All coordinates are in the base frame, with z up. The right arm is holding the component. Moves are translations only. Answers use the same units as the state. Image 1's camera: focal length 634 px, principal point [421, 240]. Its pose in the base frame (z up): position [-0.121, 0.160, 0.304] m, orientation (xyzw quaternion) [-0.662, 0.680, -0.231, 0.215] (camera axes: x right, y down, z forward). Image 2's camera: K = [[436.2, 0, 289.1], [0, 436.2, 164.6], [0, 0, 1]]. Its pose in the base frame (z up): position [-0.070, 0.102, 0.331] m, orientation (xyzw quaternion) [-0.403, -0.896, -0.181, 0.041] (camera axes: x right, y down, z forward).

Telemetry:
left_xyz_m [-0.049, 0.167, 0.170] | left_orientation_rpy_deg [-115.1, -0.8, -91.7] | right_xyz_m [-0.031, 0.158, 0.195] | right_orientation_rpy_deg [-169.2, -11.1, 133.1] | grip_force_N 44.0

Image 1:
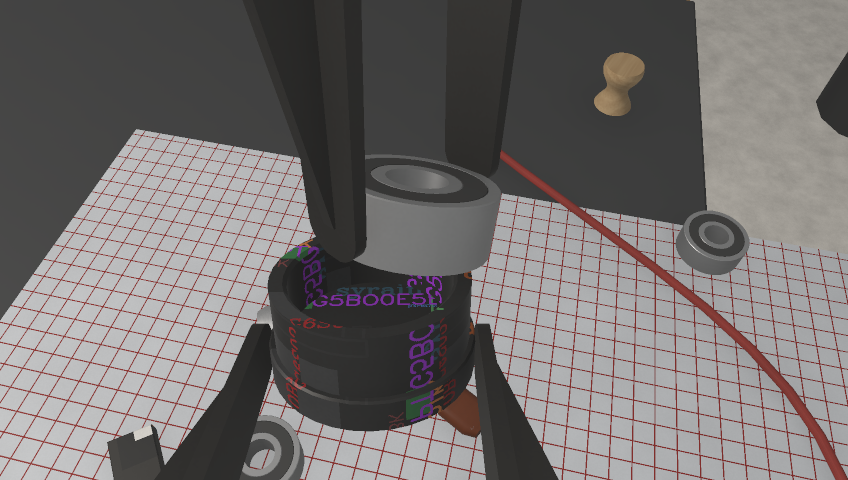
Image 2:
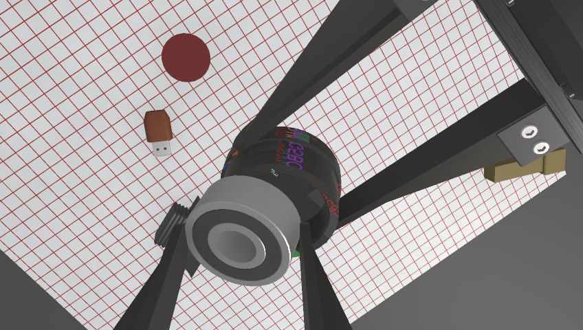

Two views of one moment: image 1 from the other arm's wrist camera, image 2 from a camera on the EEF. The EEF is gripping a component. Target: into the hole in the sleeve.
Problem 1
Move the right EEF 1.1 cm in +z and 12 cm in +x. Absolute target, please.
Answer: [0.089, 0.158, 0.206]

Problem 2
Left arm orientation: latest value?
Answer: [-115.1, -0.8, -91.7]
